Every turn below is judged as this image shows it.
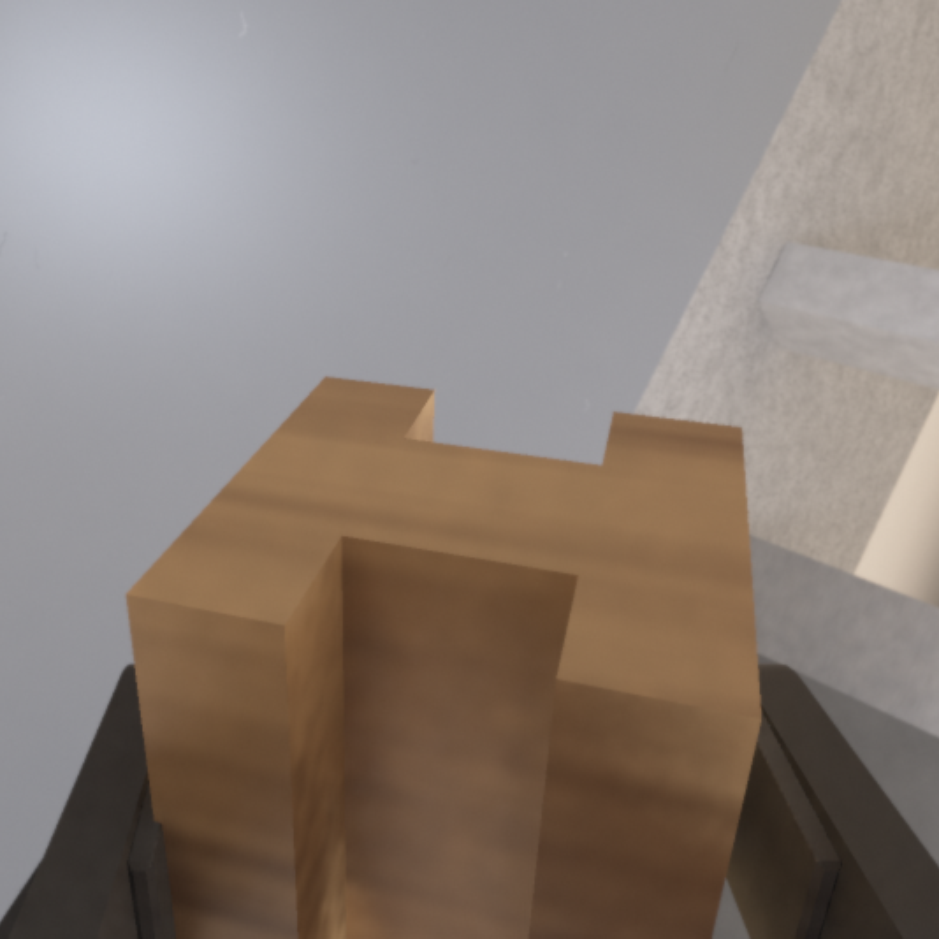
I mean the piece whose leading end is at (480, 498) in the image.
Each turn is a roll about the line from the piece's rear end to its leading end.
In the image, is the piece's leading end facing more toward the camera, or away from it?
Toward
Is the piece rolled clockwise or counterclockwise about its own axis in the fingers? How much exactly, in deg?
Clockwise, 18°
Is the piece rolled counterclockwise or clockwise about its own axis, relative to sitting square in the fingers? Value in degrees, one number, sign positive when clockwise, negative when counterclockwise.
+18
